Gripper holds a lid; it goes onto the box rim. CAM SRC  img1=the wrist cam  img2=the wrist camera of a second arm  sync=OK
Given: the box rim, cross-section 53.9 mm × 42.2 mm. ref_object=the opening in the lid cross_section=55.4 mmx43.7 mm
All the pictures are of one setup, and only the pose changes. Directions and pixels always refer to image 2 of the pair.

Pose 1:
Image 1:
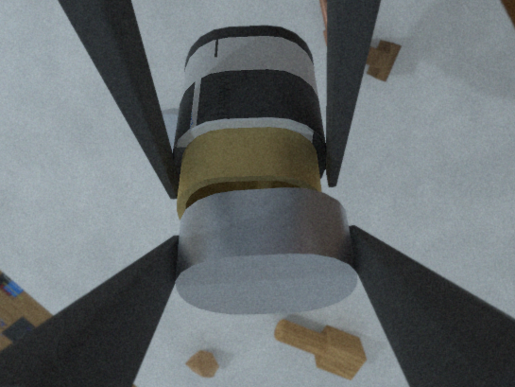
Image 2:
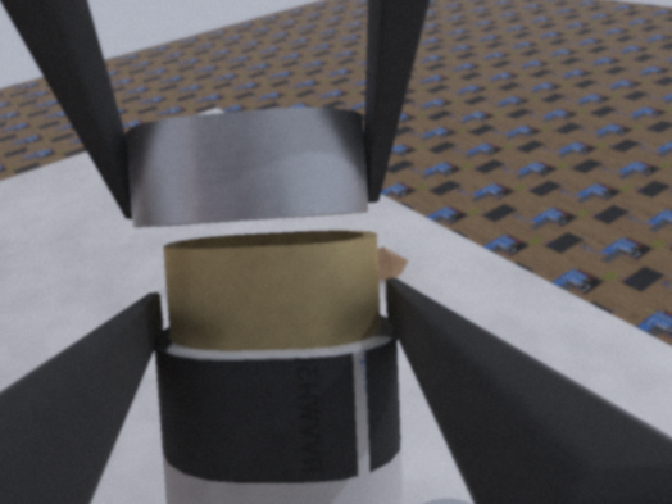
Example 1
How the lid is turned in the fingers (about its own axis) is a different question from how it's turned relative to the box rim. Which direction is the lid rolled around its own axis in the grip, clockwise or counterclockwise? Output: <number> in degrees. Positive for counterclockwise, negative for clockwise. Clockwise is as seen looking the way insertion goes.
0.0

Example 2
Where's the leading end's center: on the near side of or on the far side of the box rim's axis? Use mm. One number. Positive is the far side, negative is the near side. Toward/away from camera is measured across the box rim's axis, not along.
3

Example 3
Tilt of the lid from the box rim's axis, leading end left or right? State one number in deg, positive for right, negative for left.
0.5

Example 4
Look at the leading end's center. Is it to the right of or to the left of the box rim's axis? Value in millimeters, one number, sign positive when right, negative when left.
-4

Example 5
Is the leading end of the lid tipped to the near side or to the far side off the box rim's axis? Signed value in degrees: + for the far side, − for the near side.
-3.0
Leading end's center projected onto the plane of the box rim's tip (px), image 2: (252, 238)

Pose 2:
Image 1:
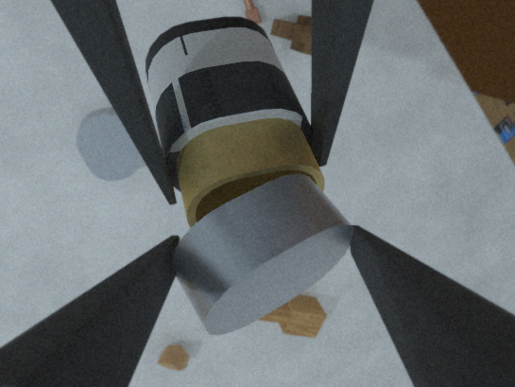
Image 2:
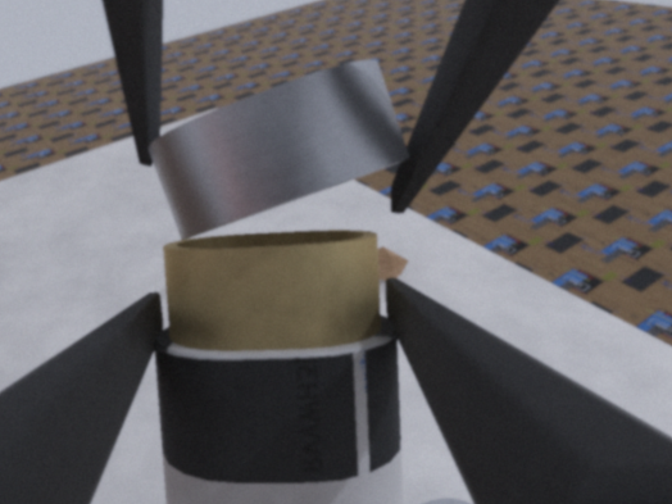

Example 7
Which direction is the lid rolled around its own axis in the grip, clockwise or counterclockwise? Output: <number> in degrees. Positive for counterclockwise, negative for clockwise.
-6.2

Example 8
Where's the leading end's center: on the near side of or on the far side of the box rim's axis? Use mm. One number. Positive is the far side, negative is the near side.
0

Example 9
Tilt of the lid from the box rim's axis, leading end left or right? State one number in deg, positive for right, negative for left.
16.5

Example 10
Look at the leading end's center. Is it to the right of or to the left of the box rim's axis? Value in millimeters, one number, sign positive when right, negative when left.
7

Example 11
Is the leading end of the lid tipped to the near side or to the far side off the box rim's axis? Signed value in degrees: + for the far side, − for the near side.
-1.3
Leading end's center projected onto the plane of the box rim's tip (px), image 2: (296, 237)

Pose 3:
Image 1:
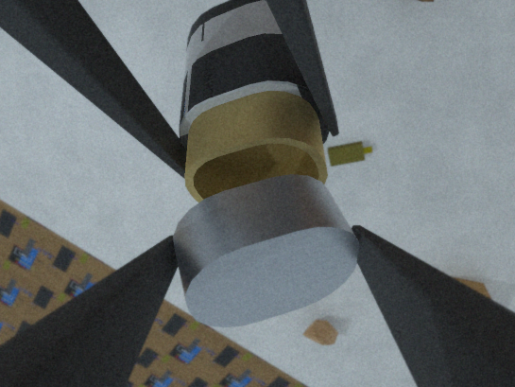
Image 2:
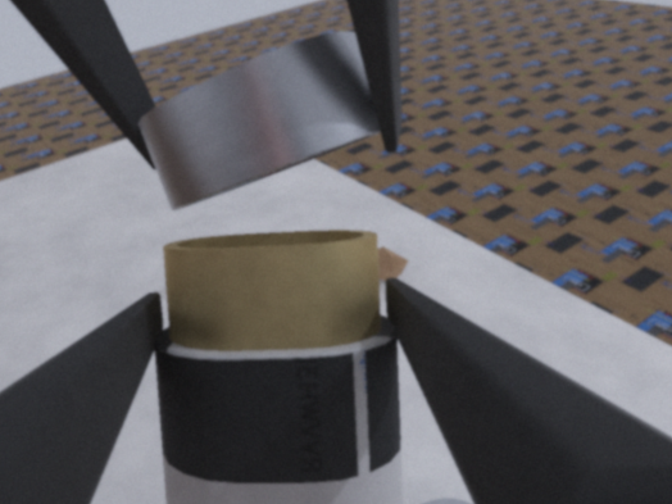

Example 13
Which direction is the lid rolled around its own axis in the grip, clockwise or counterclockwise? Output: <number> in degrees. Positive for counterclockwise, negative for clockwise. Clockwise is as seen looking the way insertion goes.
1.0

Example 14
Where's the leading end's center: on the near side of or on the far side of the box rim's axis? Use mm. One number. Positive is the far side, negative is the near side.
5

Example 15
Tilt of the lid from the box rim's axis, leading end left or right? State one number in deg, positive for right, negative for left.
17.3

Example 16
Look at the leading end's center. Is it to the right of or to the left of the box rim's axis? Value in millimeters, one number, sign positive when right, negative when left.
3
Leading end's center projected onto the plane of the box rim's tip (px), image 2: (283, 236)

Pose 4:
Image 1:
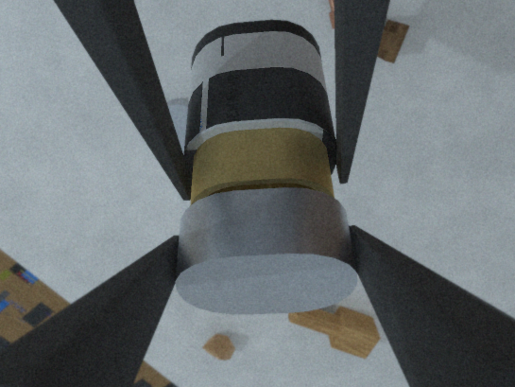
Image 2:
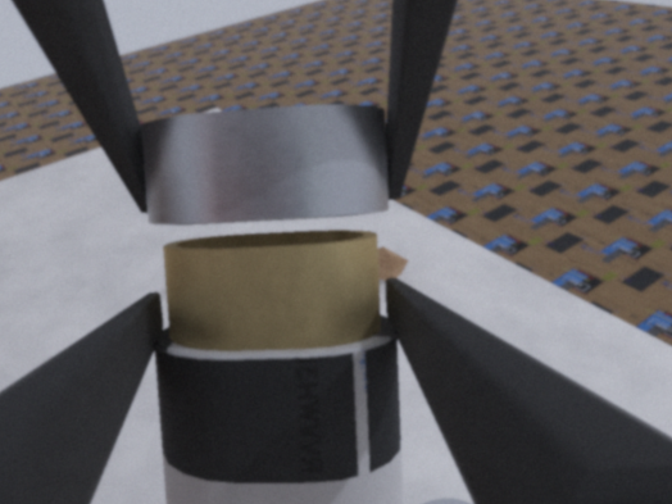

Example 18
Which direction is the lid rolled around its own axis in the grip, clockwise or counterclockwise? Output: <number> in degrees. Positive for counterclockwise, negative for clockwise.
0.0

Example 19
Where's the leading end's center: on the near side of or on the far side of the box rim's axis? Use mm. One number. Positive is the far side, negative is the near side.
0

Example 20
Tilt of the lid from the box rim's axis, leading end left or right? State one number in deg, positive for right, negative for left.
0.0

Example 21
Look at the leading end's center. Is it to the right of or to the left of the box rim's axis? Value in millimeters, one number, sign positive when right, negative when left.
0

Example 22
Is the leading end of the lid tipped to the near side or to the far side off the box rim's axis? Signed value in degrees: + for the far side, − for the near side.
0.0
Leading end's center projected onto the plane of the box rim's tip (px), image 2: (270, 238)

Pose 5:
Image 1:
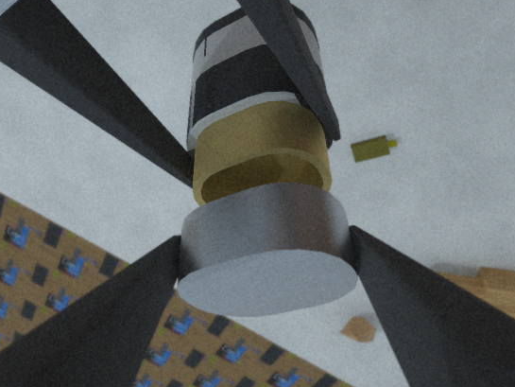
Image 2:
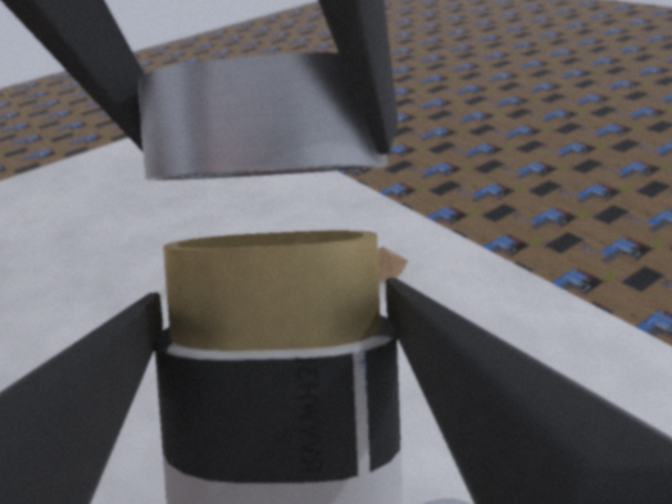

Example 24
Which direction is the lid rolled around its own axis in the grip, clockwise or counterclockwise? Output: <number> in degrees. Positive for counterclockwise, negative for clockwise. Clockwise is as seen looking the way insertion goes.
24.4

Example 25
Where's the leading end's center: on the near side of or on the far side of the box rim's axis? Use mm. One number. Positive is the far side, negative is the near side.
0

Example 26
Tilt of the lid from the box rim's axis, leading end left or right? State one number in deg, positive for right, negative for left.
-0.1

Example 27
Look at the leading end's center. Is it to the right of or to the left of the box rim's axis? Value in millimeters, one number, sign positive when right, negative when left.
0

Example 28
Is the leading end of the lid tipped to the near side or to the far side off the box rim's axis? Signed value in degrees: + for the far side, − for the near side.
-0.2
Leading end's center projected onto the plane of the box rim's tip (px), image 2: (269, 238)
